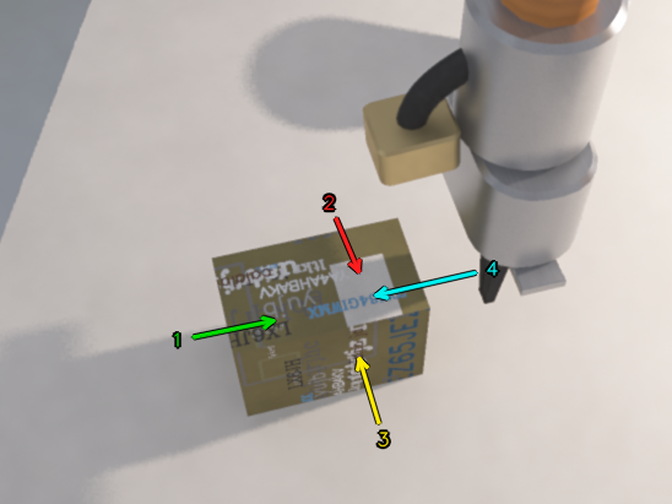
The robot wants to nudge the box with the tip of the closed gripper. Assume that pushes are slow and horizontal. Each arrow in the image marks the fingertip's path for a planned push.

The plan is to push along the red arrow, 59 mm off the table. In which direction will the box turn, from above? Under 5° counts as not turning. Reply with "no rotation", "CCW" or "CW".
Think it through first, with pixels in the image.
The push goes from (336, 218) to (358, 271).
In the image, it goes mostly down.
The center of mass is at (321, 318). Projected to the push's height, it's at (320, 299).
The push's line passes right of the center of mass.
Pushing down, right of the center of mass, turns it clockwise.
Answer: CW
